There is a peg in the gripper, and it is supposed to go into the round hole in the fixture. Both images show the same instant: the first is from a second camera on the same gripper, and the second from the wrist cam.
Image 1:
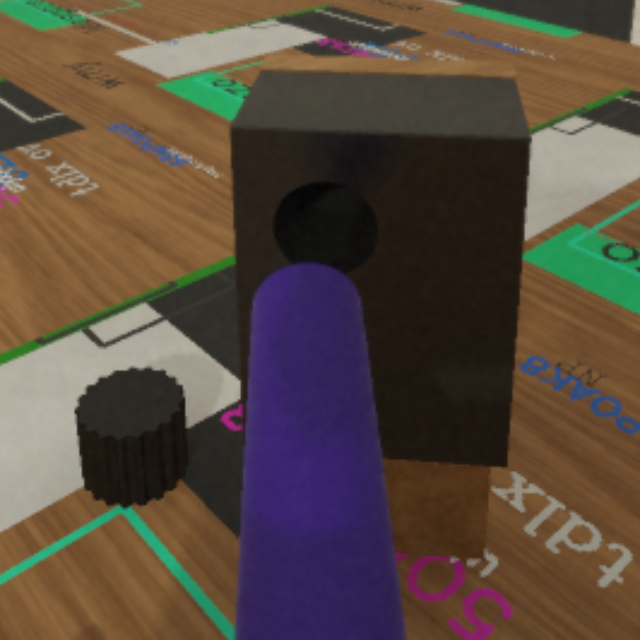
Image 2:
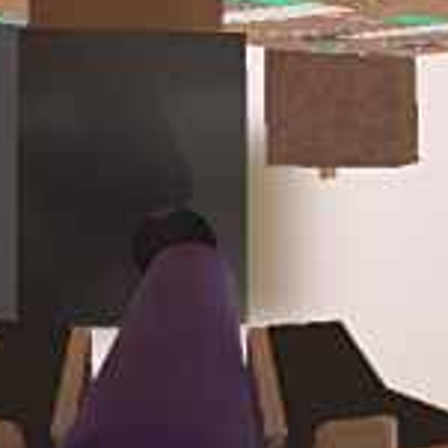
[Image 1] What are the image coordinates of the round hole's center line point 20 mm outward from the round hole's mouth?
(311, 292)
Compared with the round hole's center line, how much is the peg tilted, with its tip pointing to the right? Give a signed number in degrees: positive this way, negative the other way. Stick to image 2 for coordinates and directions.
9
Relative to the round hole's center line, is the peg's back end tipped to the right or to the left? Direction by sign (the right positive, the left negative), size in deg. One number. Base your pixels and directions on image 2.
-9
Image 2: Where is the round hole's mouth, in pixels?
(174, 248)
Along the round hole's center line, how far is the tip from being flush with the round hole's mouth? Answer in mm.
25.6 mm
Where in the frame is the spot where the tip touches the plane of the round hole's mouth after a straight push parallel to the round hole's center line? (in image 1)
(325, 219)
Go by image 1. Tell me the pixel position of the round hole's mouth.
(325, 229)
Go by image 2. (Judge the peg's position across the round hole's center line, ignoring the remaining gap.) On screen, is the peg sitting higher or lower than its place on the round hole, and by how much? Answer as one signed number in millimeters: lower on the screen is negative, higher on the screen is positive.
-1.9 mm
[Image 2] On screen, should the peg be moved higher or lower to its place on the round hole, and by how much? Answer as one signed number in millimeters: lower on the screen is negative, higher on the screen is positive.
+1.9 mm
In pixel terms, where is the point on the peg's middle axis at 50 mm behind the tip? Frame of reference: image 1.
(319, 612)
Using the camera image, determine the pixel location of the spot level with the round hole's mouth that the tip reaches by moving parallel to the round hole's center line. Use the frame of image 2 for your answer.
(174, 256)
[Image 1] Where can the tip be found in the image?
(306, 301)
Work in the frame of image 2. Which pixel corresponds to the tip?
(189, 281)
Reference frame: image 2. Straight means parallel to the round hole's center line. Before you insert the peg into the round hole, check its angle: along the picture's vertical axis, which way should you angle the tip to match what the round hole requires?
Up
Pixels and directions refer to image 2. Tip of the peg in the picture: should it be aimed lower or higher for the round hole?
higher
